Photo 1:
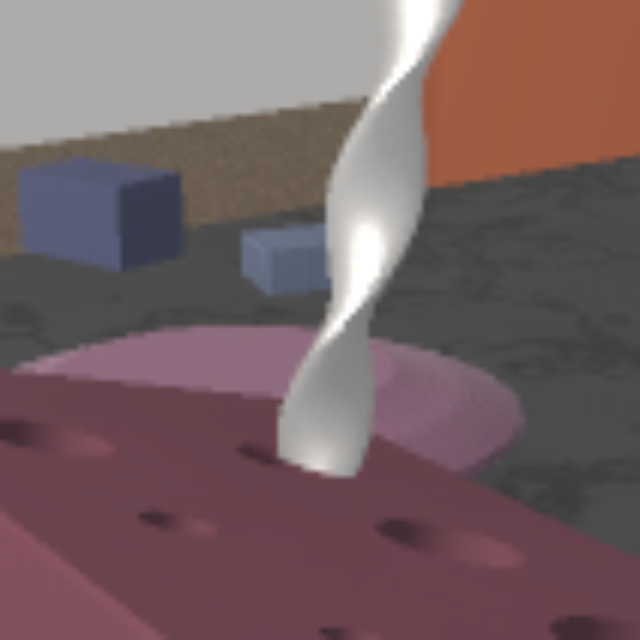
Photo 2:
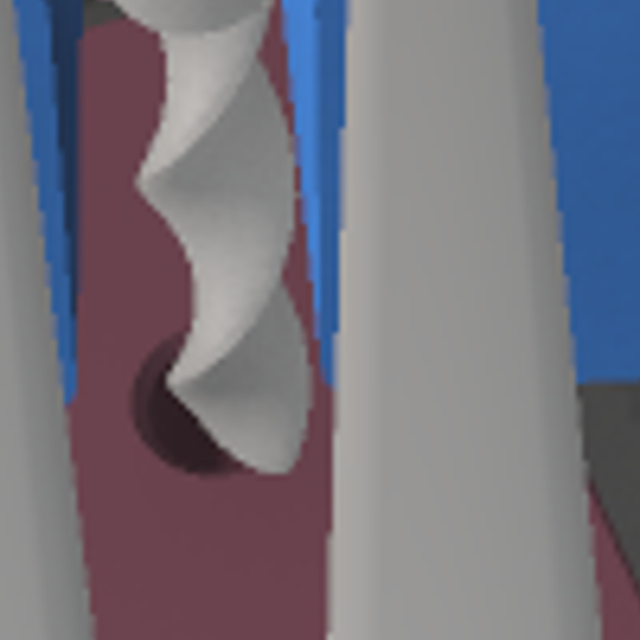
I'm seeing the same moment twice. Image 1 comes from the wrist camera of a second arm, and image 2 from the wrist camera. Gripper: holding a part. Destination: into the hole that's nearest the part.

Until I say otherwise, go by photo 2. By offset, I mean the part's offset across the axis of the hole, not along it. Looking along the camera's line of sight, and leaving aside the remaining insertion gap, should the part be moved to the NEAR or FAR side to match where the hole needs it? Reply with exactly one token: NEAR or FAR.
FAR
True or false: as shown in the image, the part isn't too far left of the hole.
True
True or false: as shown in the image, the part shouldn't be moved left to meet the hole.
False
